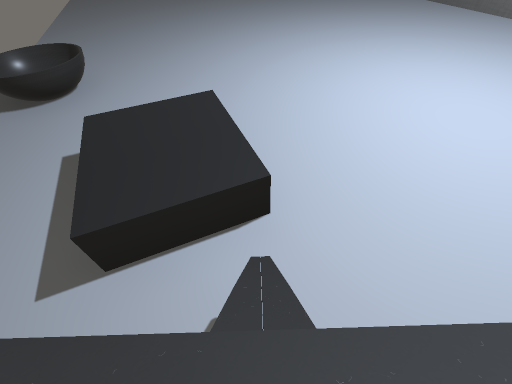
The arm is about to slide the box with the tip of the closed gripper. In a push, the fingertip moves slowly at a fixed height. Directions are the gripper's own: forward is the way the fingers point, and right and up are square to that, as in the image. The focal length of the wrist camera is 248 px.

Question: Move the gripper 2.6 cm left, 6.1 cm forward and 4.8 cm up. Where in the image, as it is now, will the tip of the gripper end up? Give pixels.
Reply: (224, 171)

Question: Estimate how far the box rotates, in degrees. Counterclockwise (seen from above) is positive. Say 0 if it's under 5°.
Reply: 7
